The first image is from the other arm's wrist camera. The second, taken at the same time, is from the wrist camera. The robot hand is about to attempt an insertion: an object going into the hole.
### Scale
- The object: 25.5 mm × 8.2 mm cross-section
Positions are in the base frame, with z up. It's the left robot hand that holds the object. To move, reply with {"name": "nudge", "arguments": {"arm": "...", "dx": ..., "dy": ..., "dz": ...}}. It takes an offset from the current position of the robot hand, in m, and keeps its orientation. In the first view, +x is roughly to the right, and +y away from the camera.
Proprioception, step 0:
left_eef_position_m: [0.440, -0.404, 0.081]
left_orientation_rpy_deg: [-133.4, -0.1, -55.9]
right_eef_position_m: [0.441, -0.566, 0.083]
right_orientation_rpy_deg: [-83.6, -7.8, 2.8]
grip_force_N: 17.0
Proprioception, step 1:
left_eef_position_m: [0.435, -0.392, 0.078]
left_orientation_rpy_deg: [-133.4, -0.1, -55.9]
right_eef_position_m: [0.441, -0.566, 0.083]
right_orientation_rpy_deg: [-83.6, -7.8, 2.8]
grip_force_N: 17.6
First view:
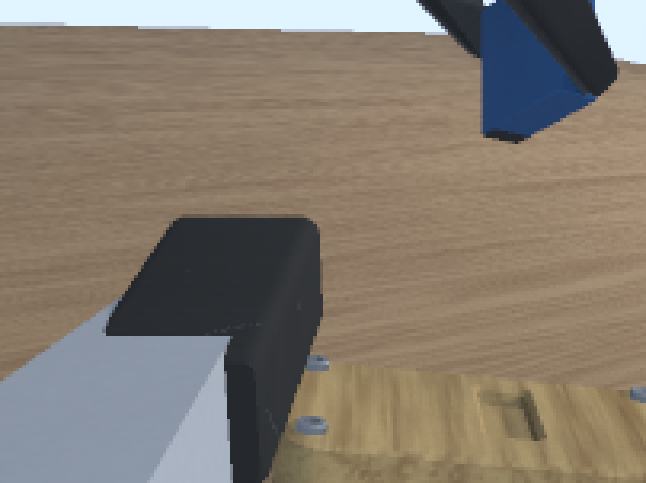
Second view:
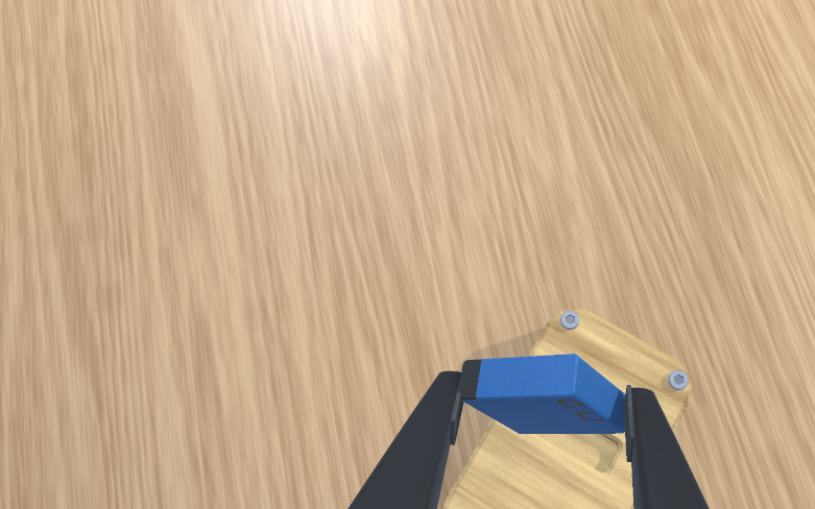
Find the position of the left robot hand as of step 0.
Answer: [0.440, -0.404, 0.081]
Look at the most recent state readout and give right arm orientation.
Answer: [-83.6, -7.8, 2.8]
